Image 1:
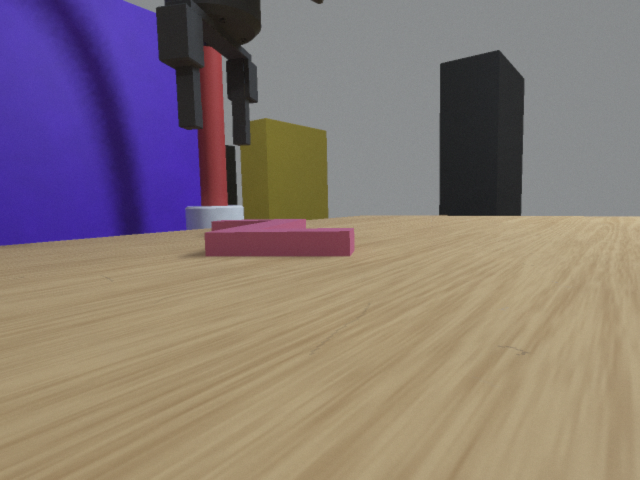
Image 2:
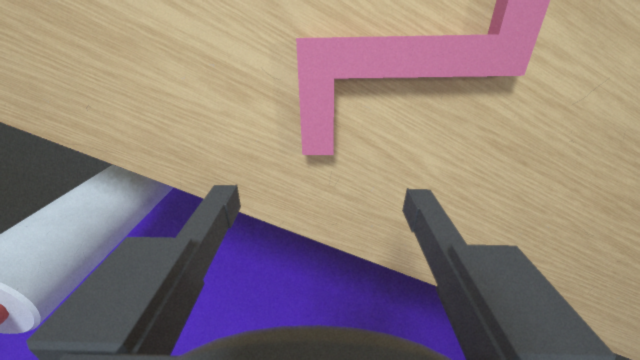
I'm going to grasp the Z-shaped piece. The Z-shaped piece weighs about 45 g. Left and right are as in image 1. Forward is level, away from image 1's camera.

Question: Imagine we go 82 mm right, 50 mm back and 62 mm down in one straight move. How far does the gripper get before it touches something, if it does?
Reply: All the way
